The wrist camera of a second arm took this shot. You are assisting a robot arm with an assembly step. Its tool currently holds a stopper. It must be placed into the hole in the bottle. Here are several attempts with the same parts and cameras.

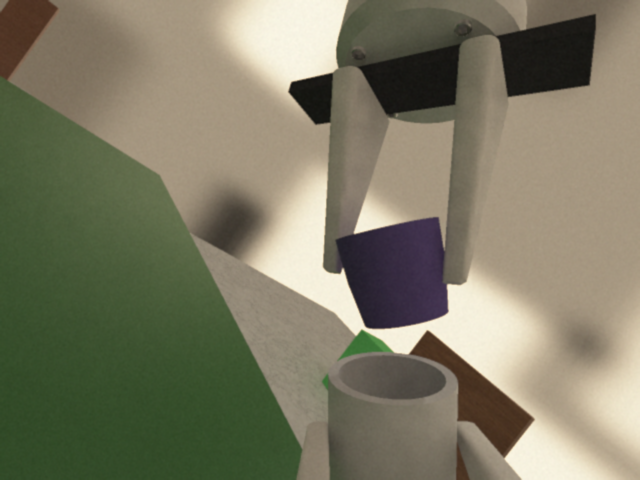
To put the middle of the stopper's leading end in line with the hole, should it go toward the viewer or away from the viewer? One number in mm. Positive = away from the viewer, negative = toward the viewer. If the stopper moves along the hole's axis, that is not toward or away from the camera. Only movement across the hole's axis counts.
-5.9
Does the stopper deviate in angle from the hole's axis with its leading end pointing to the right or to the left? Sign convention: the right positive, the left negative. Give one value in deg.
13
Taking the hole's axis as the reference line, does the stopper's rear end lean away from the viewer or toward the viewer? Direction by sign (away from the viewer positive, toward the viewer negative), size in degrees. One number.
5
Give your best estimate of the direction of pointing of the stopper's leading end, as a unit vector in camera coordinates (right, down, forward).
[0.21, 0.98, -0.07]

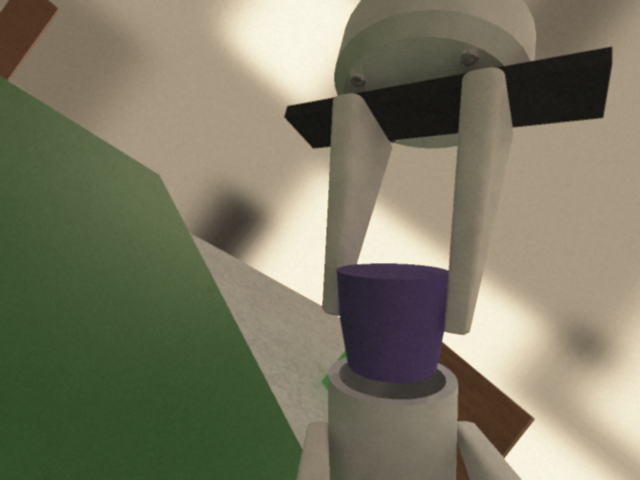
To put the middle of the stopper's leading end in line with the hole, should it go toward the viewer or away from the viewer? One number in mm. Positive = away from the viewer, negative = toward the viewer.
0.0
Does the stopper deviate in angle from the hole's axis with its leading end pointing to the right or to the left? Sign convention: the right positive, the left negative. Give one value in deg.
0
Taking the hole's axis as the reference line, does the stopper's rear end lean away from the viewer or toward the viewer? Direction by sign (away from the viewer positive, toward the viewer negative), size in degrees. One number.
0
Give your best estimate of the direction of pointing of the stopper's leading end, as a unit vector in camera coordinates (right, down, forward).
[0.00, 1.00, 0.06]

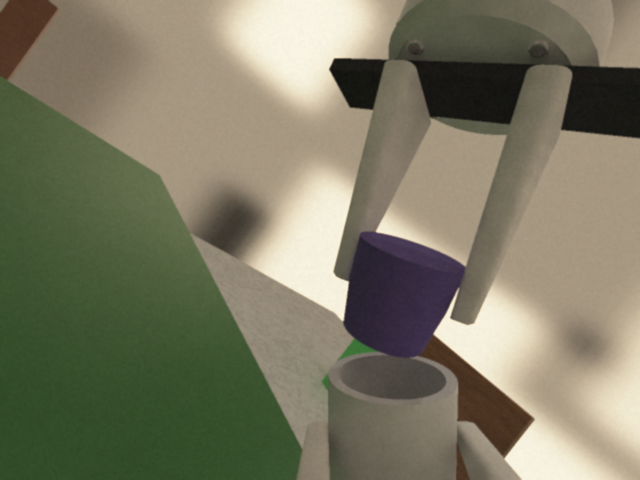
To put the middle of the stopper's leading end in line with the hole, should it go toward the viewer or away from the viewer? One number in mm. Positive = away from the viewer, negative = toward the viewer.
-6.1
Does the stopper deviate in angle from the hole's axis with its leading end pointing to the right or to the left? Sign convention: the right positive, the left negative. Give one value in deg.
-18
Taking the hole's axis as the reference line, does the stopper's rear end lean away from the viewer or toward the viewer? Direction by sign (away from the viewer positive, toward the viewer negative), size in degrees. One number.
-7
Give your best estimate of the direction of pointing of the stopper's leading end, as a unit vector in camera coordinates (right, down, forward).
[-0.28, 0.93, 0.22]

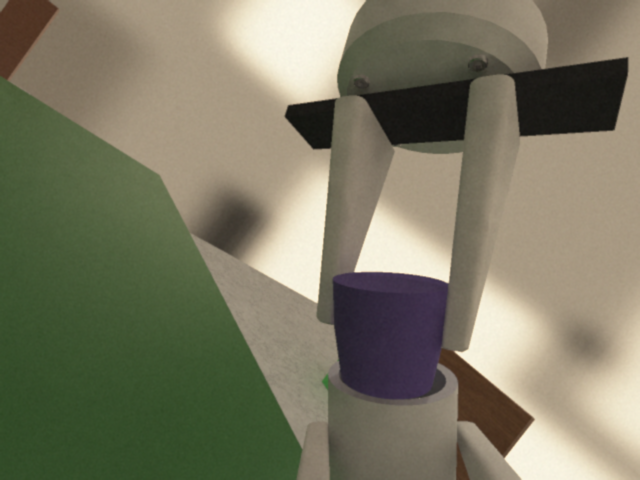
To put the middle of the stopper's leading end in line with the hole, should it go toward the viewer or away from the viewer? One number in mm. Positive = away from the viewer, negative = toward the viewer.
3.8
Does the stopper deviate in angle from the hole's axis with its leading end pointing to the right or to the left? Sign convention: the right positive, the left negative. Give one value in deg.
-2
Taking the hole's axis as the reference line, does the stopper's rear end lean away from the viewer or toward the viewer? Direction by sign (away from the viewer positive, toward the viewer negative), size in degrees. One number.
0
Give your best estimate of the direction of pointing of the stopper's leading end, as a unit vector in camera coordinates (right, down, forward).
[-0.03, 1.00, 0.07]

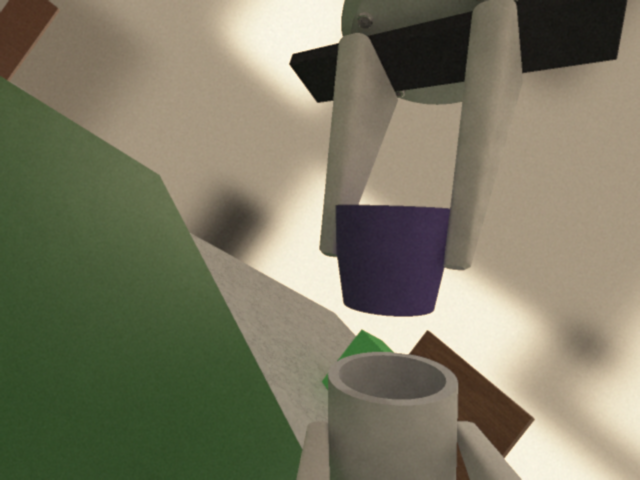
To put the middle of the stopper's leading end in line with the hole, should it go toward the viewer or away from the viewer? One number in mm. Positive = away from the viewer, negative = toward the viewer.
2.5
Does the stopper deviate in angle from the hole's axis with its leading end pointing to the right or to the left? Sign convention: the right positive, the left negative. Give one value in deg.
-2
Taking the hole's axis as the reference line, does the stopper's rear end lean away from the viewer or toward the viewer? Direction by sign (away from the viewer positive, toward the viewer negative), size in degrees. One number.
1
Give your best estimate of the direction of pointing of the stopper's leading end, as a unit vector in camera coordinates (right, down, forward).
[-0.04, 1.00, 0.05]

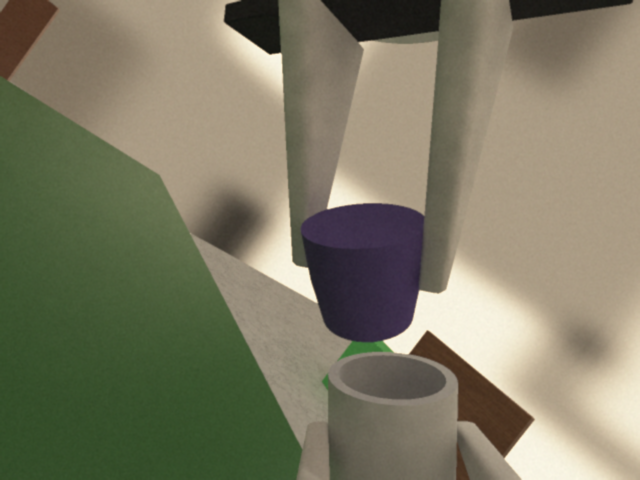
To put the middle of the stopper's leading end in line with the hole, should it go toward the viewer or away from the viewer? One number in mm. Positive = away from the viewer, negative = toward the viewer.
3.3
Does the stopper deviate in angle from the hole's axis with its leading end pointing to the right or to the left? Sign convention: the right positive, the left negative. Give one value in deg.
2
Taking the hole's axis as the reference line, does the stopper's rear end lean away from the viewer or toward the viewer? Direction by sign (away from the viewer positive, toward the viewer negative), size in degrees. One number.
-20
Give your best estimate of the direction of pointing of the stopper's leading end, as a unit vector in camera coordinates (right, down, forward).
[0.09, 0.92, 0.38]

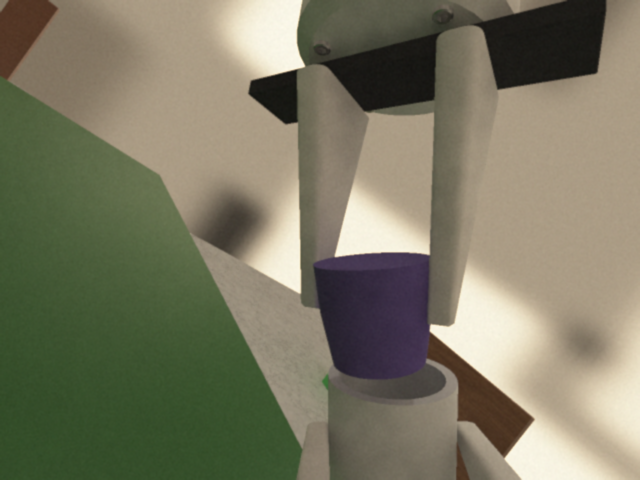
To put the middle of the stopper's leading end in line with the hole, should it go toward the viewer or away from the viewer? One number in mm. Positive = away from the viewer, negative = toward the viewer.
6.2
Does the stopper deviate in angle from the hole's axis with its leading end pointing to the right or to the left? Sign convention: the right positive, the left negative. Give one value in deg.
4
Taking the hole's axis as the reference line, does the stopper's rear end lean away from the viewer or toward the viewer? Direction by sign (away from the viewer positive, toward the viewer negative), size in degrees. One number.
-2
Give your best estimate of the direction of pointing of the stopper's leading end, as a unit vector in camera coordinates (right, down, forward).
[0.08, 0.99, 0.07]
